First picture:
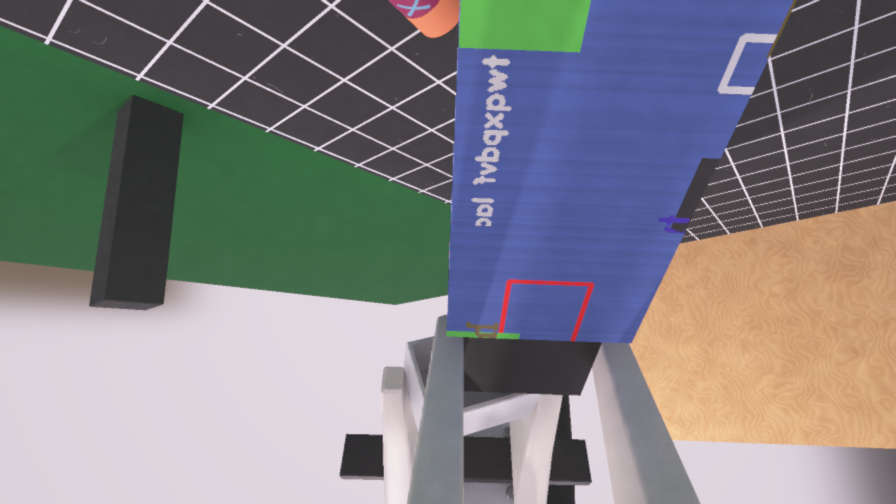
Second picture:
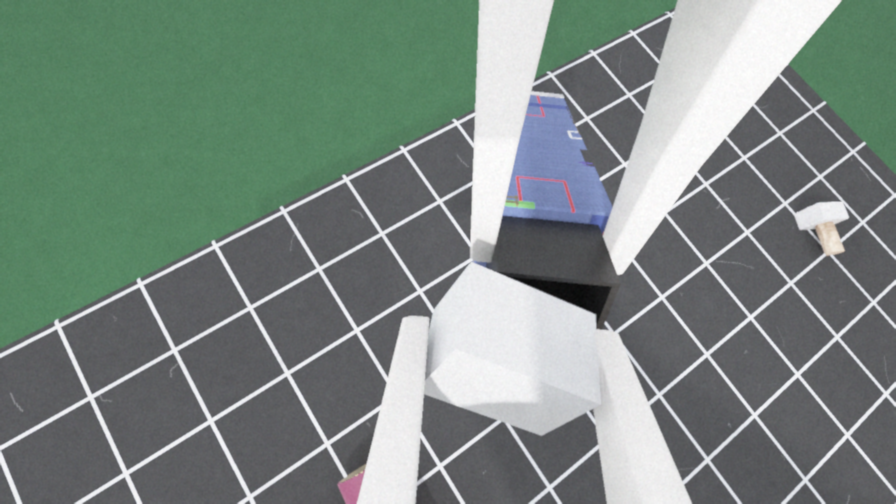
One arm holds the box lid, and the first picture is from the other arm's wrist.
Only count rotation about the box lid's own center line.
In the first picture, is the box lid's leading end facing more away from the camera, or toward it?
Toward
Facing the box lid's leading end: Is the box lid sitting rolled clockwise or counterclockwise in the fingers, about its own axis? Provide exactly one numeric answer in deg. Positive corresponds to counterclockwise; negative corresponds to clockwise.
19
